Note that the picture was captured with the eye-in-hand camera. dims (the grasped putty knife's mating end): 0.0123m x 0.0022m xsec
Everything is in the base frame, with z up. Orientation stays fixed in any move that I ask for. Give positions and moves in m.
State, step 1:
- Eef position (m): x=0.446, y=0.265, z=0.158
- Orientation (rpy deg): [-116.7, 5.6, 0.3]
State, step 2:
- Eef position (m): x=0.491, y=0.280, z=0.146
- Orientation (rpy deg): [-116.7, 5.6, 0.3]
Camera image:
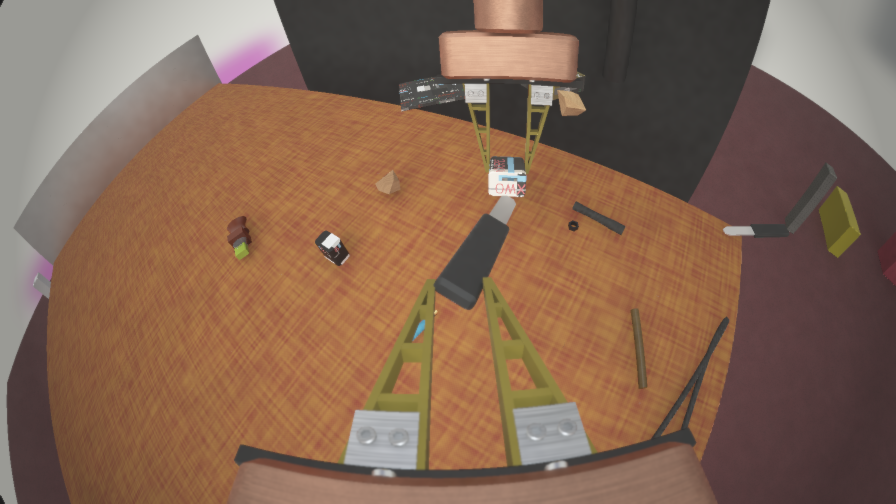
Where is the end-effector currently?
x=0.491, y=0.280, z=0.146

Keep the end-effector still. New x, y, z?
x=0.491, y=0.280, z=0.146

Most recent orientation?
[-116.7, 5.6, 0.3]

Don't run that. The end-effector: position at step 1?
x=0.446, y=0.265, z=0.158
